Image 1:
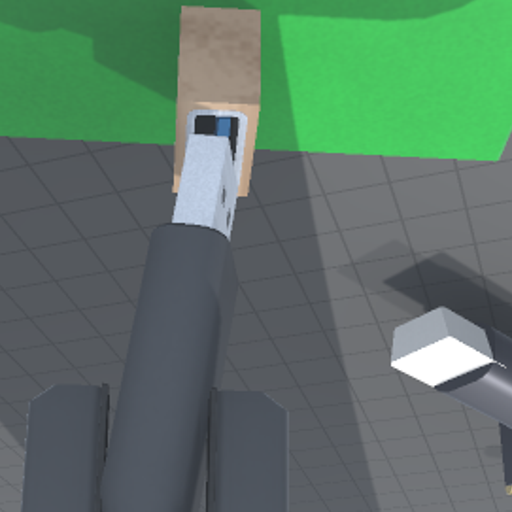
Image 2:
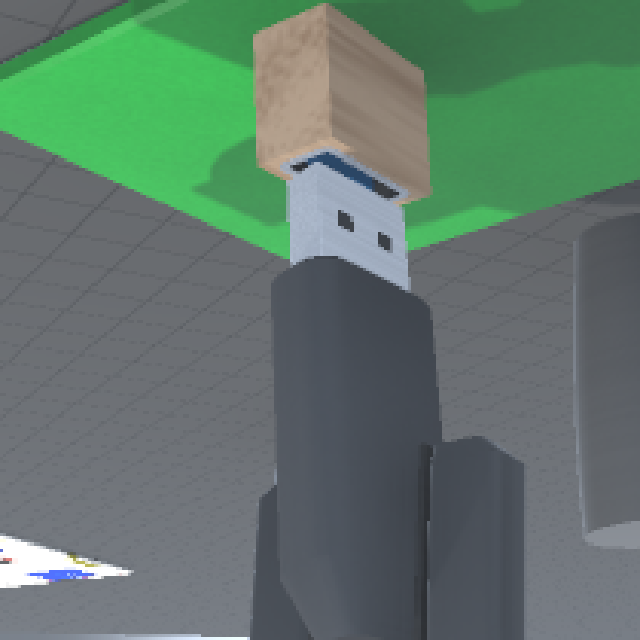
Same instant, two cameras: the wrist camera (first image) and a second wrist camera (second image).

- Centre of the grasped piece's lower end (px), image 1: (214, 161)
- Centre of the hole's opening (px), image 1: (214, 151)
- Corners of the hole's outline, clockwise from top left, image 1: (195, 114), (239, 116), (231, 185), (190, 183)
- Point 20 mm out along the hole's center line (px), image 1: (210, 298)
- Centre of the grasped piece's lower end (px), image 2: (346, 194)
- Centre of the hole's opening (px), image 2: (346, 180)
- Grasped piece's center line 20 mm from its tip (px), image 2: (357, 369)
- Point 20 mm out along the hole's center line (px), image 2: (355, 372)
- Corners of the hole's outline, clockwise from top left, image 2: (287, 166), (327, 151), (403, 194), (363, 207)
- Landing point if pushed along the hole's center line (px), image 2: (345, 180)
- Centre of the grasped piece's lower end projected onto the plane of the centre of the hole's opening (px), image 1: (215, 151)
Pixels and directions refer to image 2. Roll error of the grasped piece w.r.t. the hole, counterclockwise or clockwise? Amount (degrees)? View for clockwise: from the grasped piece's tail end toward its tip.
9° counterclockwise
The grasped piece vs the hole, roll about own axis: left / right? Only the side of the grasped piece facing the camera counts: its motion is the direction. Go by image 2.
Left
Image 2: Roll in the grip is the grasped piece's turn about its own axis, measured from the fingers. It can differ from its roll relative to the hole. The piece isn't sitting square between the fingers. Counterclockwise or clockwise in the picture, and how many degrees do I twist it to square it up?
Clockwise, 10°
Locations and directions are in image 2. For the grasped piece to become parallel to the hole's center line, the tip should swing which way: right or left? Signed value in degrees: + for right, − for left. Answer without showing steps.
1
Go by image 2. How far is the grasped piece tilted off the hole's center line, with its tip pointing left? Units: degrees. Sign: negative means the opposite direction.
1
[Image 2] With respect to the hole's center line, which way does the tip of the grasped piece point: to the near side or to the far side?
Far side
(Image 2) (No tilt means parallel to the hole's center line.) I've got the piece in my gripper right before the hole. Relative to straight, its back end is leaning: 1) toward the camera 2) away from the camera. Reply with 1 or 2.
1
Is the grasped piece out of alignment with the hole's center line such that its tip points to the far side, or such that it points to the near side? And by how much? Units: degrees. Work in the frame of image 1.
9° to the near side
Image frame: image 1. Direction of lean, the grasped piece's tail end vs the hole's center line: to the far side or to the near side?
Far side
